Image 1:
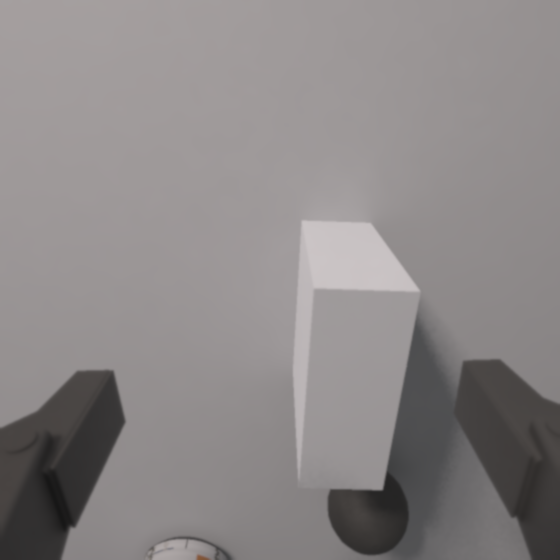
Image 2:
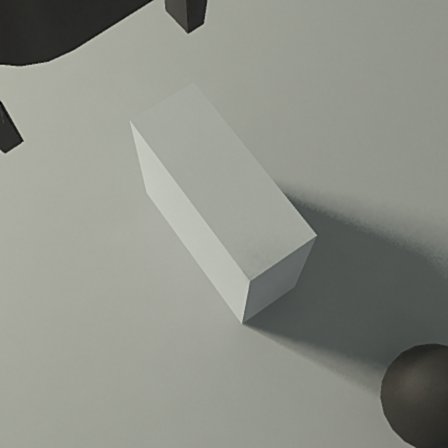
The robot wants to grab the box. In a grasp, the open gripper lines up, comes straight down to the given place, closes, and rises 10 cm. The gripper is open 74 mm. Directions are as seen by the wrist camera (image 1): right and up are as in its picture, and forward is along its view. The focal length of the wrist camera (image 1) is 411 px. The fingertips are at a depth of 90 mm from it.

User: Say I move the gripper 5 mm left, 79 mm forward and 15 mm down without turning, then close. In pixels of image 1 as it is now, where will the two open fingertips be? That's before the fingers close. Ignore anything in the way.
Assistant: [182, 377] and [362, 372]

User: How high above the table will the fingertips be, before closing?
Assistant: 62 mm

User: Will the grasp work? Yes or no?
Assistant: No

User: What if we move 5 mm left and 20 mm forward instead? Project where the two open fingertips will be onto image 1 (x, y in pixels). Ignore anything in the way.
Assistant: [131, 375] and [407, 367]

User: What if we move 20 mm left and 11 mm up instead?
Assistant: [30, 347] and [366, 337]

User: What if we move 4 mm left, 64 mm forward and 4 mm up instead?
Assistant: [174, 337] and [371, 331]
